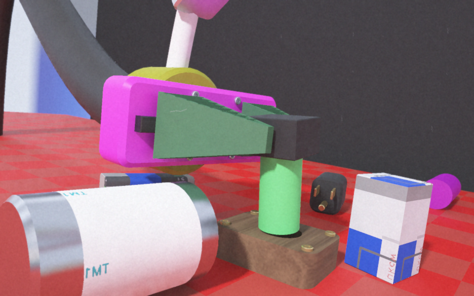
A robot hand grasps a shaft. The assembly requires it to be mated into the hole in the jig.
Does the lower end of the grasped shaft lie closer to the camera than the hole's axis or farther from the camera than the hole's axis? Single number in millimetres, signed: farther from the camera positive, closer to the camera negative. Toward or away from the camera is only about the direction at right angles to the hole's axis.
-2.3
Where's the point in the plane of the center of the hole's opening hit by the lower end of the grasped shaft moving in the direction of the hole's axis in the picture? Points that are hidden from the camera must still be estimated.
[278, 231]
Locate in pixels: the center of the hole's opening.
[281, 230]
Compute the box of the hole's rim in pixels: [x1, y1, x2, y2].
[261, 224, 301, 238]
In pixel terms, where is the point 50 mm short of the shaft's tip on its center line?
[282, 132]
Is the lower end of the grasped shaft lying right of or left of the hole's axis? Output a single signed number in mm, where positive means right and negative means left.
-1.6
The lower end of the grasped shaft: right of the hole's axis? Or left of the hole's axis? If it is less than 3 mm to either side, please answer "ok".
ok
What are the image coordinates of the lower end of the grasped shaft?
[278, 227]
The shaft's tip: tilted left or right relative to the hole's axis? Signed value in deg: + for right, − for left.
5
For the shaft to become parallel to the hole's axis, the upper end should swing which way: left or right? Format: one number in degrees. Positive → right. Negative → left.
5
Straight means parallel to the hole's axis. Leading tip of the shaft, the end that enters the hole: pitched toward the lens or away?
Away
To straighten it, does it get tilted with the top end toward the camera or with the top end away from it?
Top away
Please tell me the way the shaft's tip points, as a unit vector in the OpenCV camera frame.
[-0.02, 0.99, 0.16]
